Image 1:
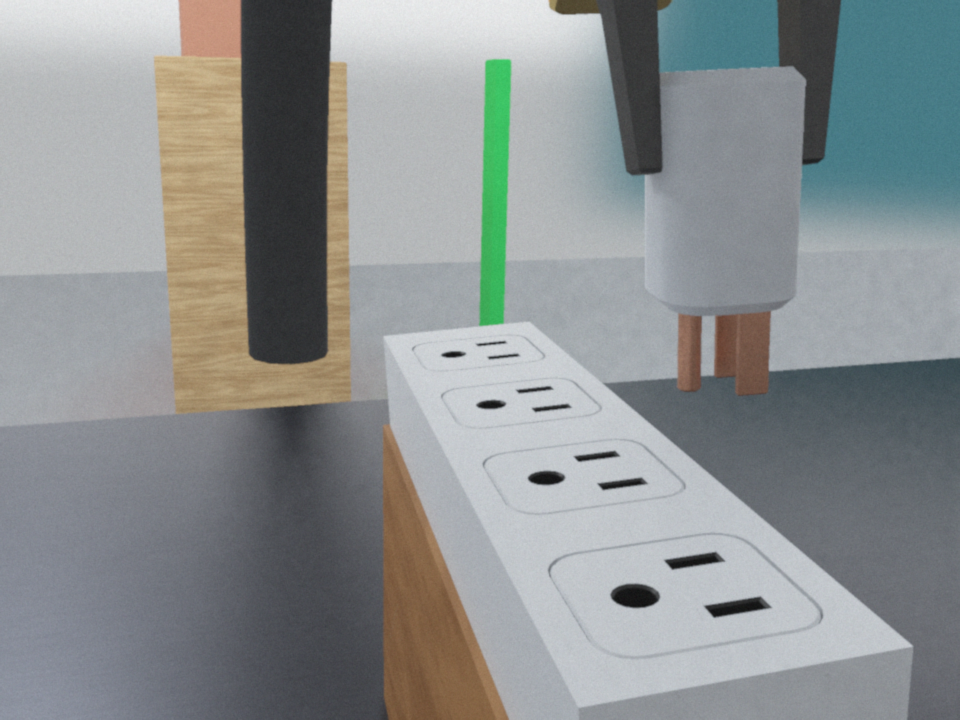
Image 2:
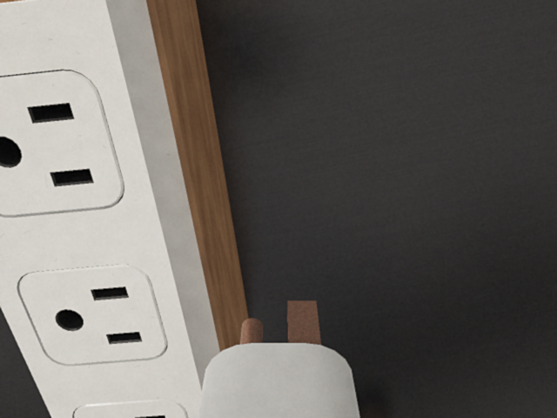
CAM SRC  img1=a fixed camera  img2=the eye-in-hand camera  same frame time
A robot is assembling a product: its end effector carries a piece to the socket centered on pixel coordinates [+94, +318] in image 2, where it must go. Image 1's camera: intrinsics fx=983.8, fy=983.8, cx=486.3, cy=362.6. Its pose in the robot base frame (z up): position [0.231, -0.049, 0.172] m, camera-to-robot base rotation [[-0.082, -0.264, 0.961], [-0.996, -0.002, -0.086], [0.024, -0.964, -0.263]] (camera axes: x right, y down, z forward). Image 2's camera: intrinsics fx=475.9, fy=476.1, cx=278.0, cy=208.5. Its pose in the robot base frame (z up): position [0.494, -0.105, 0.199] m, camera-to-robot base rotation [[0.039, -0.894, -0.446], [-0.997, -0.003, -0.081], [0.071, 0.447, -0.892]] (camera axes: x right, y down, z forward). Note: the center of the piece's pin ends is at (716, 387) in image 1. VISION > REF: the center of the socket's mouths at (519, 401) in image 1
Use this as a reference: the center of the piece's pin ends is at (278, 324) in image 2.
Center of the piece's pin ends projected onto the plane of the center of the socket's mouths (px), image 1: (716, 387)
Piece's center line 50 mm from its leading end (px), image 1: (721, 142)
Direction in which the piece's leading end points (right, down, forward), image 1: [0.05, 0.96, 0.28]
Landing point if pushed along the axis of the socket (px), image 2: (278, 324)
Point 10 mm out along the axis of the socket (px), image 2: (78, 350)
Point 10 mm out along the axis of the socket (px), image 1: (517, 354)
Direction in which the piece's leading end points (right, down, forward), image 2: [0.00, -0.45, 0.89]
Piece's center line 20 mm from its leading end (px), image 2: (278, 395)
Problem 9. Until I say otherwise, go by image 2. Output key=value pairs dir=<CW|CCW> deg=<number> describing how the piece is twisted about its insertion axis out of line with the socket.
dir=CW deg=6
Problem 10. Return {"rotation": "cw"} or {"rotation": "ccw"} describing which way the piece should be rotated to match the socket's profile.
{"rotation": "ccw"}
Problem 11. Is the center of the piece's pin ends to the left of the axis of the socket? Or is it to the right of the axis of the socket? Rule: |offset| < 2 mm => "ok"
Right
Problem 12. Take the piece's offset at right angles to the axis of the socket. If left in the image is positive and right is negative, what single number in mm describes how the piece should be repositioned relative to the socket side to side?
+40.2 mm
